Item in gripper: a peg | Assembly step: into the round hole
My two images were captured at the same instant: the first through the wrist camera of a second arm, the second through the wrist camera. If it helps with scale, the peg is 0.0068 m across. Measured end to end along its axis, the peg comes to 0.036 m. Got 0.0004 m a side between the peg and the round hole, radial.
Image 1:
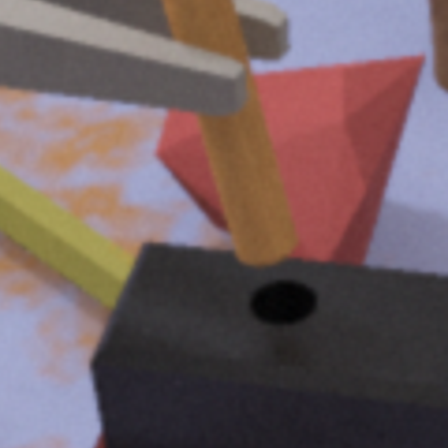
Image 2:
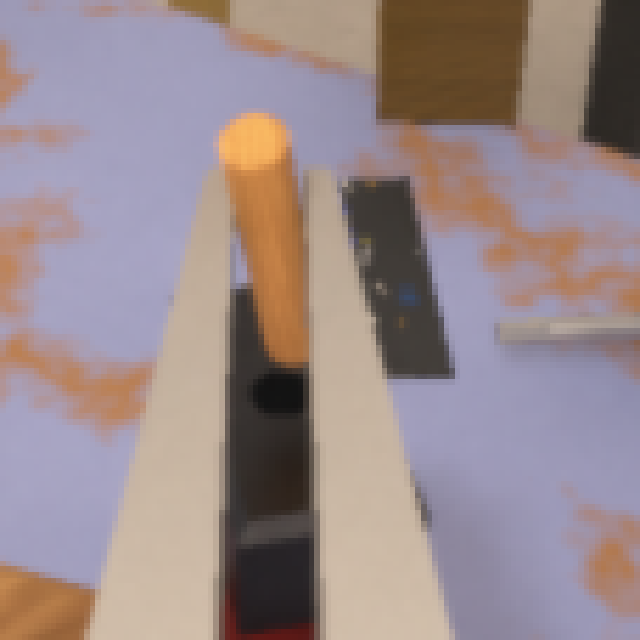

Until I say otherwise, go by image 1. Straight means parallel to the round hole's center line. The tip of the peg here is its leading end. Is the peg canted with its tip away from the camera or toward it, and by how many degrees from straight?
Tip toward the camera, 15°
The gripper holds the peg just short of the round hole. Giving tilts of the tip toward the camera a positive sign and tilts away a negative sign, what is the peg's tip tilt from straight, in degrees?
+15°
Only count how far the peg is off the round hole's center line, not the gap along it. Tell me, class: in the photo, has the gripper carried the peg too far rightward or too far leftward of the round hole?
It has carried it too far leftward.
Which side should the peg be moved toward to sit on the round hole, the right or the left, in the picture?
right
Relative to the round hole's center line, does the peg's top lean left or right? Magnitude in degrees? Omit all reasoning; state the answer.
left, 10°
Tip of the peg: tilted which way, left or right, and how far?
10° to the right
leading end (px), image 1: [269, 254]
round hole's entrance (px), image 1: [283, 302]
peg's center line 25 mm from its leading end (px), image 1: [208, 36]
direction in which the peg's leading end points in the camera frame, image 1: [0.25, 0.79, 0.55]
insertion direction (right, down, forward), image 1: [0.07, 0.65, 0.76]
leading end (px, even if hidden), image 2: [296, 343]
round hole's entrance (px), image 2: [282, 393]
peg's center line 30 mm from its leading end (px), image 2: [260, 175]
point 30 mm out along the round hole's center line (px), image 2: [283, 180]
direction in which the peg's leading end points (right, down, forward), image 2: [0.13, 0.65, 0.75]
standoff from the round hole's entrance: 0.80 cm
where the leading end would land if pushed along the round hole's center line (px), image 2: [295, 395]
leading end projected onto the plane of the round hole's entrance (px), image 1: [274, 310]
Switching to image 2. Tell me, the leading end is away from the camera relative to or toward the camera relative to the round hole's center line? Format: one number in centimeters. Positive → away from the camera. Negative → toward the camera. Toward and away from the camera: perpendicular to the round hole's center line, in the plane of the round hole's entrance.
-0.03
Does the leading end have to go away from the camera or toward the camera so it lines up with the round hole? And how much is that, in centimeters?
away, 0.03 cm
